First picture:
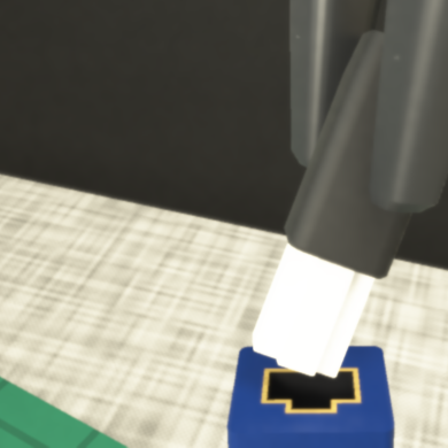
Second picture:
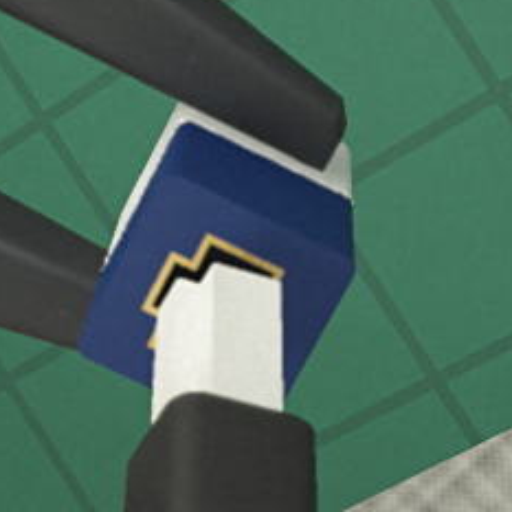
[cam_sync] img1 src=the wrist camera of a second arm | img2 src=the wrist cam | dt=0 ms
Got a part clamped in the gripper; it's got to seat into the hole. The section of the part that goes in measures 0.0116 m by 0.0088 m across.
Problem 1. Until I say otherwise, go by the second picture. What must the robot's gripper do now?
Tilt the part's tail end 6° to the left and 24° toward the viewer, pivoting on its tip. Turn it 2° clockwise, as seen from its tail end. Shift the part 0.7 mm to the left and 2.4 mm away from the viewer. Then guide it straight in.

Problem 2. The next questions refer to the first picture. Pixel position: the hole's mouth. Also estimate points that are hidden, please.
[311, 385]

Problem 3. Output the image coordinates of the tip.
[292, 356]

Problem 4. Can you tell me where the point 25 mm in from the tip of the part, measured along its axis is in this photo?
[359, 186]

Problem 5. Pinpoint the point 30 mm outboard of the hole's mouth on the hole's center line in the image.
[311, 180]

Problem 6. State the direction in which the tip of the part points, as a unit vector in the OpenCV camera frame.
[-0.36, 0.93, 0.06]

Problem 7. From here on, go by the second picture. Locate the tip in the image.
[222, 308]

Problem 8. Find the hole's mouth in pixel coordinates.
[215, 308]

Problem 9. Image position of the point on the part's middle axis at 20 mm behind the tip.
[219, 496]

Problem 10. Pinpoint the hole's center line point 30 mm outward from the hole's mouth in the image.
[188, 478]

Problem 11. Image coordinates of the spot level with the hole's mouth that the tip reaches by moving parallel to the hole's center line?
[225, 286]

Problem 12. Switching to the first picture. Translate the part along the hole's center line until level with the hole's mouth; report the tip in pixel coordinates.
[293, 385]

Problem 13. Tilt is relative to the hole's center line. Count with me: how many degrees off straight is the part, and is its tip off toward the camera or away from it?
14 degrees, toward the camera.

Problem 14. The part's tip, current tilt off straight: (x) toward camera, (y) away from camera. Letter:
x
